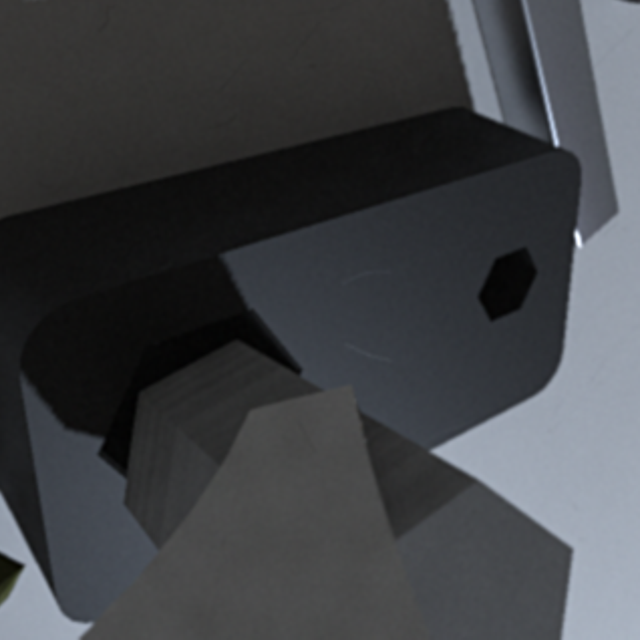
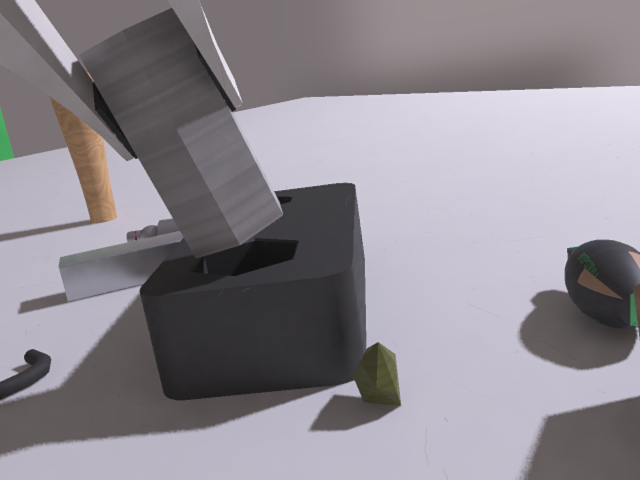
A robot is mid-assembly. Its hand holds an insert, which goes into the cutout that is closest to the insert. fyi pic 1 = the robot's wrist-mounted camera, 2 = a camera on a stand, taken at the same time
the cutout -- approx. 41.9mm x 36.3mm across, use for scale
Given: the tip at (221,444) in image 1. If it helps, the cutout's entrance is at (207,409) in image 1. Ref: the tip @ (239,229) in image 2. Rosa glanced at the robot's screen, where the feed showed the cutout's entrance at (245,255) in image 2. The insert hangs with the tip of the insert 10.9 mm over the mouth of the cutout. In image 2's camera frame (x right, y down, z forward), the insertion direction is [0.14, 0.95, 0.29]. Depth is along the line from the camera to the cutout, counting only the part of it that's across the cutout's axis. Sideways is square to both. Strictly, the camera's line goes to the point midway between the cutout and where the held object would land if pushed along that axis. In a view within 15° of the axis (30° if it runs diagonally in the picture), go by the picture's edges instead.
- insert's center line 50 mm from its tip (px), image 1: (351,556)
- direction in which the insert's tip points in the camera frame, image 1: [-0.54, -0.05, 0.84]
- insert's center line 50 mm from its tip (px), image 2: (169,102)
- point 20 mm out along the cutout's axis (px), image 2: (235,202)
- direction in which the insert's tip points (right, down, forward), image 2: [0.43, 0.85, 0.32]
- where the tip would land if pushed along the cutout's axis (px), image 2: (244,257)
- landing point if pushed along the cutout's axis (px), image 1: (195,414)
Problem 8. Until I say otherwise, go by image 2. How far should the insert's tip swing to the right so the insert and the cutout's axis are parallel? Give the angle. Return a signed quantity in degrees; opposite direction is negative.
-17
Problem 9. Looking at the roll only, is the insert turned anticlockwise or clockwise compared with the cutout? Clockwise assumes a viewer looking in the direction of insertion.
anticlockwise
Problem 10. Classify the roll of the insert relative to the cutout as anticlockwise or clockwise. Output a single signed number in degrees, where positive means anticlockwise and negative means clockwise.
10
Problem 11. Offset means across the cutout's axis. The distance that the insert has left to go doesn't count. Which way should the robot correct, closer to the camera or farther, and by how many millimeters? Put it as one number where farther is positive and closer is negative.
+2 mm
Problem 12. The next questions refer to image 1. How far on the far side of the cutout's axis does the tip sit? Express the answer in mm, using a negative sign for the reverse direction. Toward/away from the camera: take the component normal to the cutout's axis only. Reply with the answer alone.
-1
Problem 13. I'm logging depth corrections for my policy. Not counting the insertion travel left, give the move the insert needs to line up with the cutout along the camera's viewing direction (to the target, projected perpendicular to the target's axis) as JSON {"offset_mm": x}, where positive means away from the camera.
{"offset_mm": 1}
